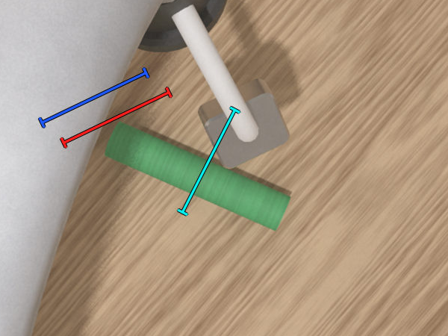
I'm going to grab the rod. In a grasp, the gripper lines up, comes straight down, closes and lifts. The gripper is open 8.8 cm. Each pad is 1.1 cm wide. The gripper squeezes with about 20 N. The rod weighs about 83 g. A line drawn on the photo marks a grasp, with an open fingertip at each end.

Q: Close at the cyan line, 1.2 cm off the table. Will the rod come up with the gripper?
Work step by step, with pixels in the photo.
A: Open fingertips: (182, 212) and (234, 109)
Way in: clear.
The fingers overlap it by 1.6 cm from their tips.
Width at the pads: 2.8 cm
Once gripped, the pads press on it head-on.
Weight: about 83 g
Center of mass: (197, 176), 0.2 cm horizontally from the middle of where it's gripped
The pads can hold that.
Answer: Yes.
